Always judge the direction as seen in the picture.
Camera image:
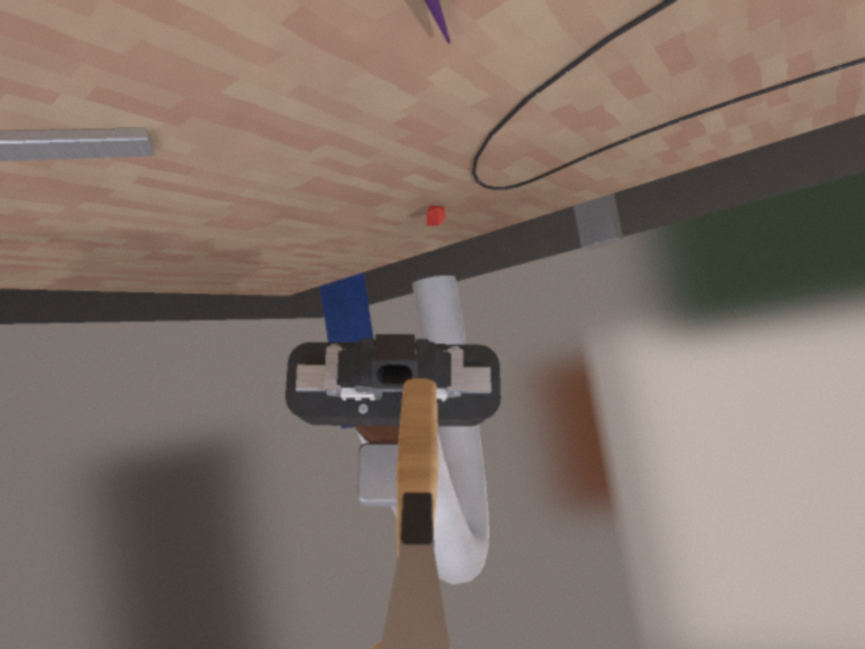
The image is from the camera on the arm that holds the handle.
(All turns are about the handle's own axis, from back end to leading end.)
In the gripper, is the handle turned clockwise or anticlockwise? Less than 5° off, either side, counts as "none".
none
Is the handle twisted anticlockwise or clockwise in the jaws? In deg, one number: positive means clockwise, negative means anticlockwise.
0
